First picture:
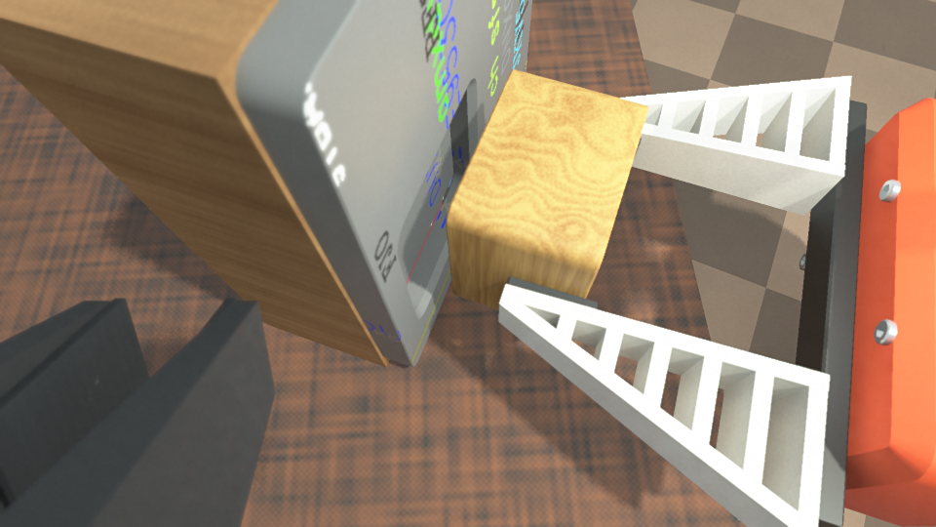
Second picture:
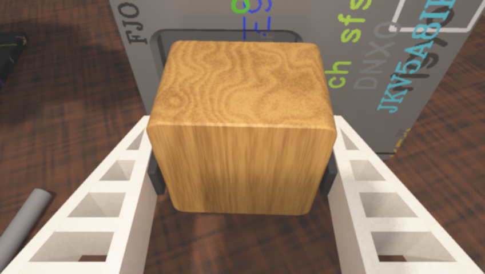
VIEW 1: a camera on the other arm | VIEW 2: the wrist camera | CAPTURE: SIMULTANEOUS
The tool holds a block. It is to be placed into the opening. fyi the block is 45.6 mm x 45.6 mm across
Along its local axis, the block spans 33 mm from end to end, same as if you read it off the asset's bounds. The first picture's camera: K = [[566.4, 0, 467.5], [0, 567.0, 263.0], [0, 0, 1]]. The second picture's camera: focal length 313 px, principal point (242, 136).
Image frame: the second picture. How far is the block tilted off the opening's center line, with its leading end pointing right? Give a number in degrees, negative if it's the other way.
+1
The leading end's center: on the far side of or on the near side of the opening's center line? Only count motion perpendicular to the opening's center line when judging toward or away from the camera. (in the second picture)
near side
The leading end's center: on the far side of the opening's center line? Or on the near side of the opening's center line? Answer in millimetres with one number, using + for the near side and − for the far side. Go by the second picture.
+4.1
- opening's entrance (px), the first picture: (445, 207)
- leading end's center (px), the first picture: (481, 189)
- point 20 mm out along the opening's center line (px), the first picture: (517, 229)
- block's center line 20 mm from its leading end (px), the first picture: (554, 212)
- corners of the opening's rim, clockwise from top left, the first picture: (473, 78), (476, 185), (421, 317), (398, 240)
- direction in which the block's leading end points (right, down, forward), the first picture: [-0.93, -0.31, 0.17]
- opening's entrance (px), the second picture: (228, 90)
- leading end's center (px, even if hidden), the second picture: (244, 97)
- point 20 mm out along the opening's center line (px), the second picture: (225, 130)
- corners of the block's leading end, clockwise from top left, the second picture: (170, 40), (320, 43), (299, 138), (189, 136)
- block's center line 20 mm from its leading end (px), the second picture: (242, 141)
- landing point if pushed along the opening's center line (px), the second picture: (244, 82)
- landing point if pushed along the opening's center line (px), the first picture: (452, 181)
